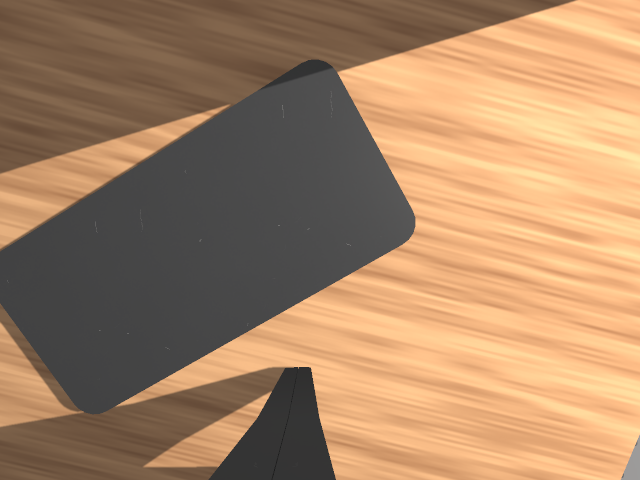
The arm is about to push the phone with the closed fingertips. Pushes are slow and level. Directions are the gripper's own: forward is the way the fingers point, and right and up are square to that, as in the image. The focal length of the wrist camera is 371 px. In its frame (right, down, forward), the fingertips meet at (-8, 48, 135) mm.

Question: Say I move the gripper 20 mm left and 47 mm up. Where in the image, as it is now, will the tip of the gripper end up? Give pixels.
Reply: (236, 243)

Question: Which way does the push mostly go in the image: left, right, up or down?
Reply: up

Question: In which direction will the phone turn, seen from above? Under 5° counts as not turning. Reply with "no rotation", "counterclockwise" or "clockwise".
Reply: counterclockwise

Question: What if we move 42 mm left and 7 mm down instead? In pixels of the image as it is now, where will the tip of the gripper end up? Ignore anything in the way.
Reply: (185, 391)
